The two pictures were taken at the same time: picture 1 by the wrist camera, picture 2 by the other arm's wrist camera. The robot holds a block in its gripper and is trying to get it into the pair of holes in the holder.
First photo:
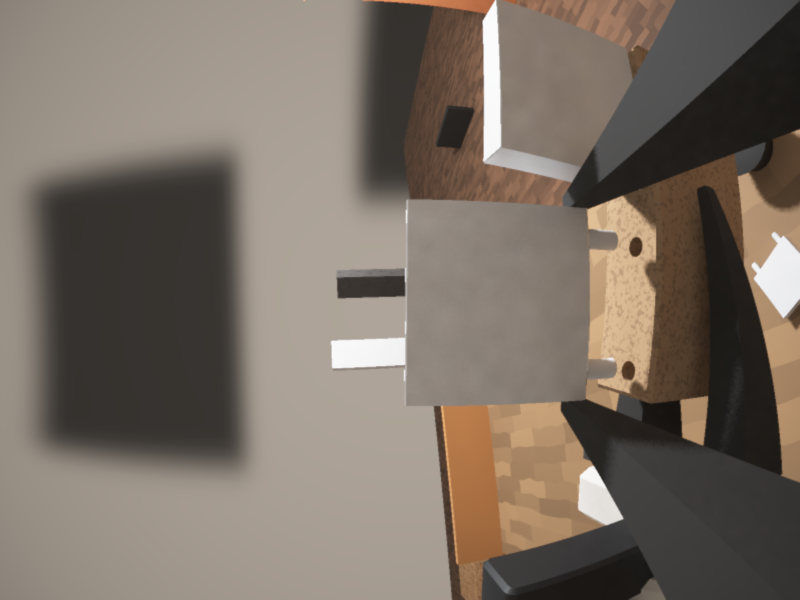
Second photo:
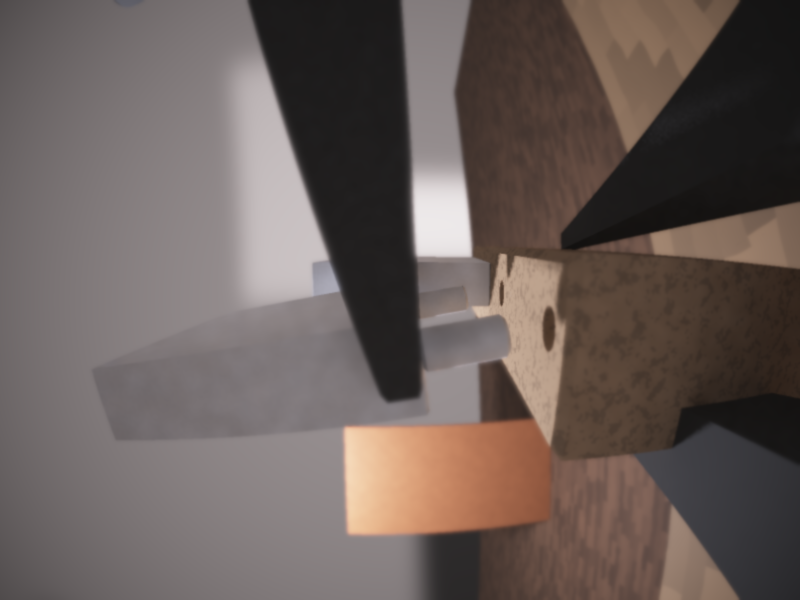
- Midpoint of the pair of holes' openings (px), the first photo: (633,308)
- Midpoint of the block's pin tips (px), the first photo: (615,304)
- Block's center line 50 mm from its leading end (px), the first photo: (467,303)
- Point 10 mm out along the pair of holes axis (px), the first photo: (612,306)
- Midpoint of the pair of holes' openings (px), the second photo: (519,306)
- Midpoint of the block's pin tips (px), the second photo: (481,311)
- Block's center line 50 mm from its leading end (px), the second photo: (248,350)
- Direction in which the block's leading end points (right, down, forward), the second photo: [0.98, -0.17, -0.05]
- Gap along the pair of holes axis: 7.6 mm
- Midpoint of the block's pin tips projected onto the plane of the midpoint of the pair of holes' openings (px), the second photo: (517,311)
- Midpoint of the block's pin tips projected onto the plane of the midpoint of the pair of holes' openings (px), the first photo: (631,306)
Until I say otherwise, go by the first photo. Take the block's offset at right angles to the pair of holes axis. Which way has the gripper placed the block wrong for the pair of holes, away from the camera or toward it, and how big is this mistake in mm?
Away from the camera, 1.4 mm.
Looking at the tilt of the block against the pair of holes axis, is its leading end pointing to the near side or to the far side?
Near side
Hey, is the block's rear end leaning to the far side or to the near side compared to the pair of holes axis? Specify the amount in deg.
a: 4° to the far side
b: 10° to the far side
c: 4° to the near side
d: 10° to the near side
b
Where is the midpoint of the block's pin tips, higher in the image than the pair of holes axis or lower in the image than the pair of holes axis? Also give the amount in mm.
Higher, 0.9 mm
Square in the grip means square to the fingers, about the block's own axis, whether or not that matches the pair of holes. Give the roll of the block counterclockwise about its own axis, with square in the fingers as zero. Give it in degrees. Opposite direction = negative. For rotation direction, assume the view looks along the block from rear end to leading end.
0
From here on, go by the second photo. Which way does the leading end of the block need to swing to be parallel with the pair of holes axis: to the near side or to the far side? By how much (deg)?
Near side, 2°
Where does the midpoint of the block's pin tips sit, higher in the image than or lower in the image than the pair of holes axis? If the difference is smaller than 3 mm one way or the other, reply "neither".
neither
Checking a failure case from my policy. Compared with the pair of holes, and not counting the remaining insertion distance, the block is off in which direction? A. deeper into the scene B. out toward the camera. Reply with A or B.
A
